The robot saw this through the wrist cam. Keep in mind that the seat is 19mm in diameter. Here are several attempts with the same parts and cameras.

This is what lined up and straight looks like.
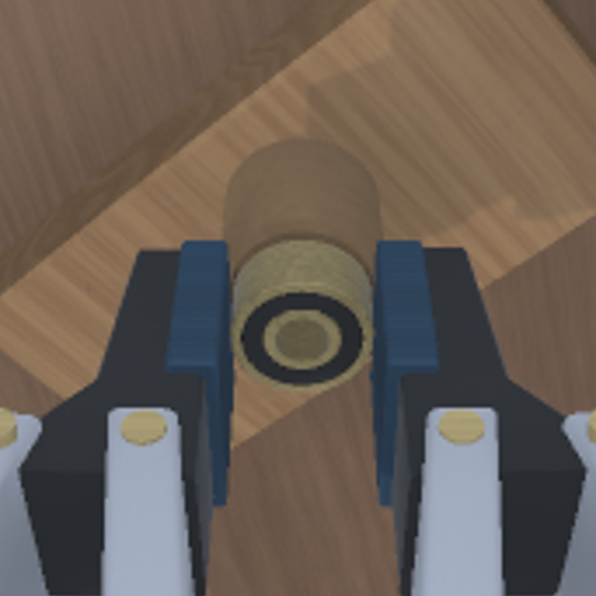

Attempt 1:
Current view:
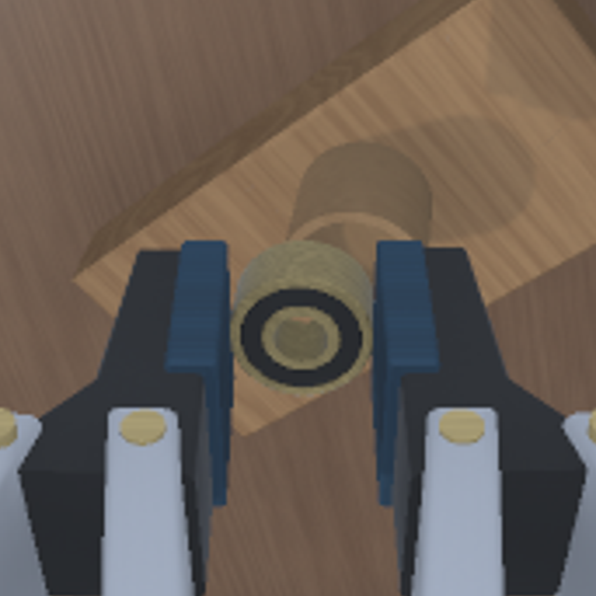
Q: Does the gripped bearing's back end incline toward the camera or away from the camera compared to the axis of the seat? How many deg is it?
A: toward, 6°

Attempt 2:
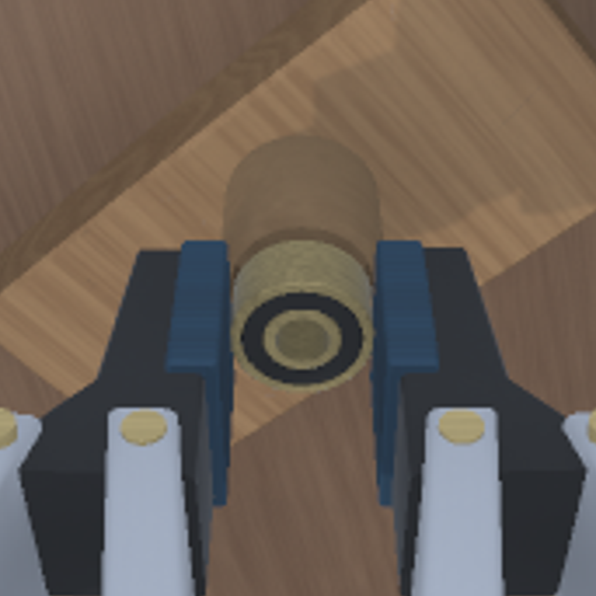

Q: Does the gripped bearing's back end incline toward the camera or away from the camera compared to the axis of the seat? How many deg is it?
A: 0°

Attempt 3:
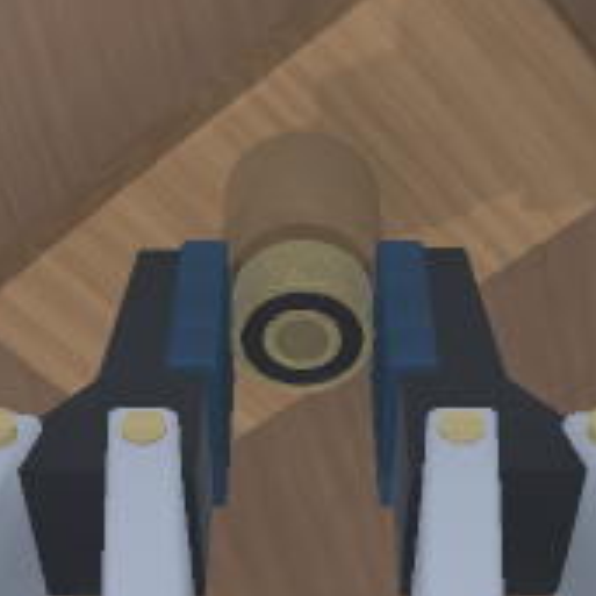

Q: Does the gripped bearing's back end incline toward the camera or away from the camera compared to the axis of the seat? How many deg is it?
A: 0°

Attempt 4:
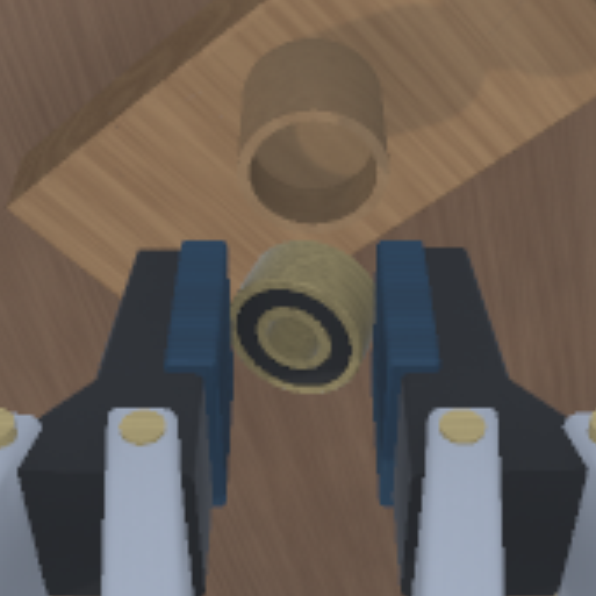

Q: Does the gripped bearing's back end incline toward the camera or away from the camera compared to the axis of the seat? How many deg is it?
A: toward, 6°

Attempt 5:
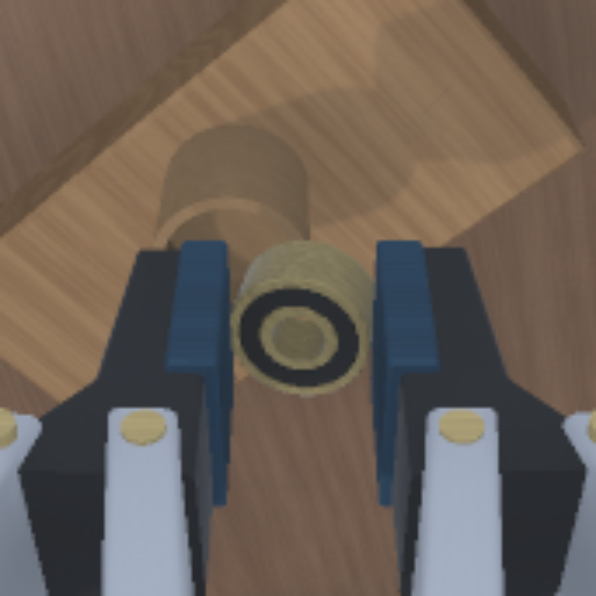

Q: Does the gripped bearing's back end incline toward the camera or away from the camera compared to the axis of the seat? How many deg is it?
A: toward, 3°

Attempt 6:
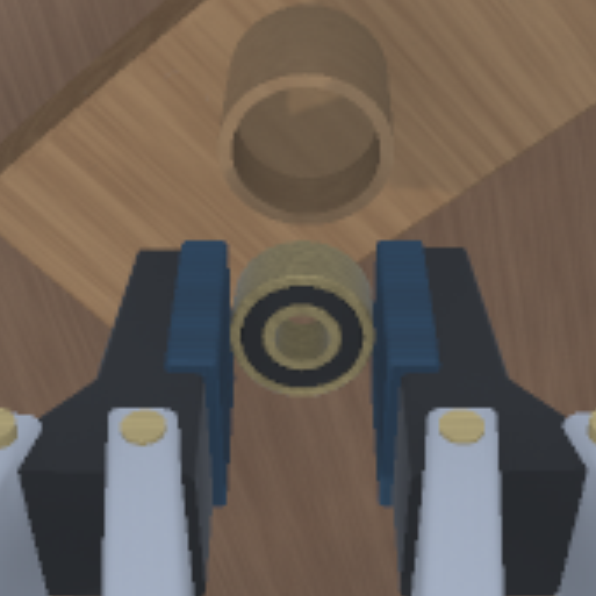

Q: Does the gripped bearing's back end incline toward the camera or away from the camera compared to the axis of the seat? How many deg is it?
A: toward, 7°

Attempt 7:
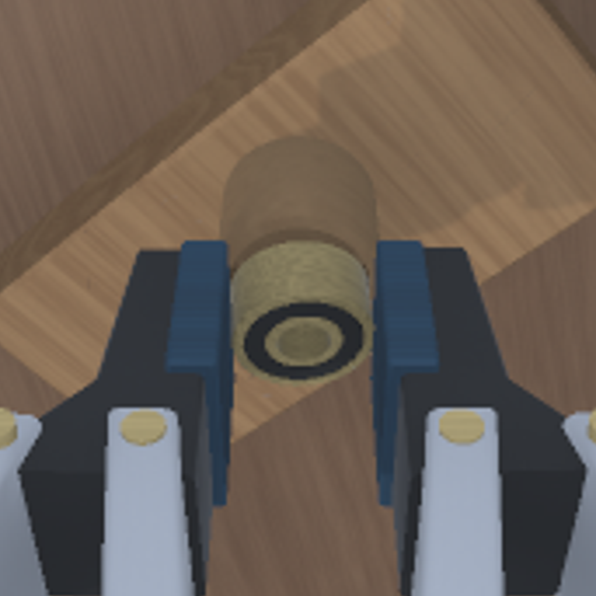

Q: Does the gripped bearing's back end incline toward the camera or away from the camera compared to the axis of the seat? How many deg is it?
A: away, 10°
